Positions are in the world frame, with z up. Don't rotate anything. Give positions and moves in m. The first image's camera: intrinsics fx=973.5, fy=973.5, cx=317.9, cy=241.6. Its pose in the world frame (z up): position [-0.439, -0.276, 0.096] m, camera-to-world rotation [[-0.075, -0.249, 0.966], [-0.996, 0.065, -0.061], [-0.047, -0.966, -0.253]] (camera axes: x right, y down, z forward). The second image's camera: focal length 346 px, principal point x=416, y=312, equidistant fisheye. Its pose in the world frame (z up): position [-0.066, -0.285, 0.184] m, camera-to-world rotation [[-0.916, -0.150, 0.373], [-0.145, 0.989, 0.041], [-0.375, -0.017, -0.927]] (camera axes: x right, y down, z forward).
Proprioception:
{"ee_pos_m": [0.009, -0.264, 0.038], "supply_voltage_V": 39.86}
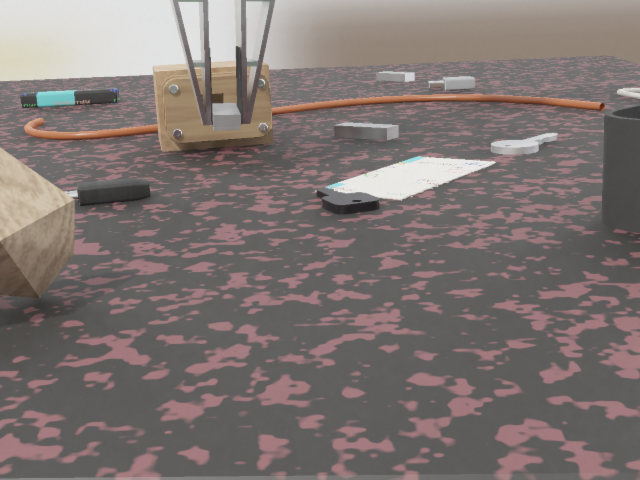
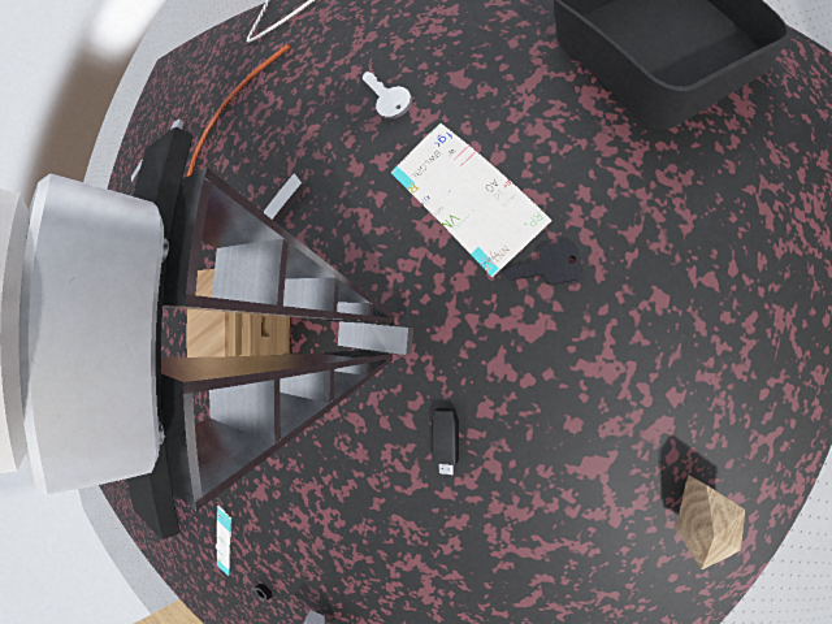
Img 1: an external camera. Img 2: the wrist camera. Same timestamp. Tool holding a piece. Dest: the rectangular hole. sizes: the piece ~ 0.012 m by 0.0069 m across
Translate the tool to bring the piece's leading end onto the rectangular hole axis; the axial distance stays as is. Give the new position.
[0.009, -0.264, 0.037]
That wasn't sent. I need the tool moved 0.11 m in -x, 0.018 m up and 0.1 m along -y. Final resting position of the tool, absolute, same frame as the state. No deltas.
[-0.101, -0.364, 0.056]
